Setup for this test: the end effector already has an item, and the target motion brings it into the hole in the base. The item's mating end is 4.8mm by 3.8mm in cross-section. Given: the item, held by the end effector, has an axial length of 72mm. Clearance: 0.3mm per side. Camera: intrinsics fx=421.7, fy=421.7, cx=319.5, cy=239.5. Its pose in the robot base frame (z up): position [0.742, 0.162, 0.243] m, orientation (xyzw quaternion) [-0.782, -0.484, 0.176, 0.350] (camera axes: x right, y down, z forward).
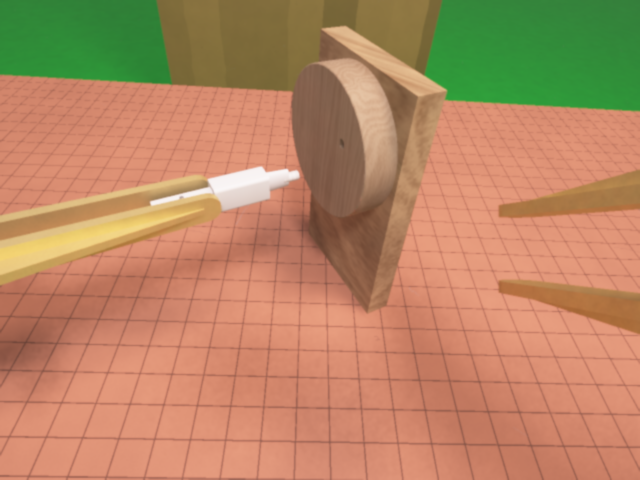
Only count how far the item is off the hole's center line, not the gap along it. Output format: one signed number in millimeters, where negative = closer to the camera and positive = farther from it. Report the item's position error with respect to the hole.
4.4
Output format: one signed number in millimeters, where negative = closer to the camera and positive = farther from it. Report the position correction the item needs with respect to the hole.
-4.4
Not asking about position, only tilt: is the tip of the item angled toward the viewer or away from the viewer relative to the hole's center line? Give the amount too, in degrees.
0.0°
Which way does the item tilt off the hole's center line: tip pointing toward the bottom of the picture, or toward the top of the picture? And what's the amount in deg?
0.0°
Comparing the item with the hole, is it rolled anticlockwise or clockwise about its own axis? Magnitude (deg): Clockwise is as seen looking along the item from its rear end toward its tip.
Can't tell exactly from this view: somewhere between 16.0° clockwise and 34.0° anticlockwise. A closer look or another angle would help.
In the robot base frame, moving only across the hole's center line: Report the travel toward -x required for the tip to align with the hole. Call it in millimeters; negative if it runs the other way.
+2.6
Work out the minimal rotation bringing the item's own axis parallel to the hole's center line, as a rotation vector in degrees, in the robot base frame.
[0, 0, 0]
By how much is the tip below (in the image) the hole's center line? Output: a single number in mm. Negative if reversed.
+10.2
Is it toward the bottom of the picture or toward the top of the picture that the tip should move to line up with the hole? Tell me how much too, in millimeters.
Up, 10.2 mm
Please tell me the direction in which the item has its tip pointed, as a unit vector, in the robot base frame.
[0.00, 1.00, 0.00]
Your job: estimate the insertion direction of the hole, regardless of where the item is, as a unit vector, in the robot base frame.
[0.00, 1.00, 0.00]
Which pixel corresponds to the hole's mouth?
[341, 143]
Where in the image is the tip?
[297, 174]
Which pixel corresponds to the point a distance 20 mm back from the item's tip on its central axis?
[261, 184]
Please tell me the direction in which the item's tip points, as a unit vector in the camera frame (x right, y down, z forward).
[0.88, -0.29, 0.38]
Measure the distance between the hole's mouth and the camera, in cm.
22.7 cm
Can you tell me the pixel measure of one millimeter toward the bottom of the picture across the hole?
1.9
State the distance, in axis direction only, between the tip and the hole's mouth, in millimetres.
26.7 mm
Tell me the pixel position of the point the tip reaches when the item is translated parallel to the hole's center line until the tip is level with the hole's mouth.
[342, 163]
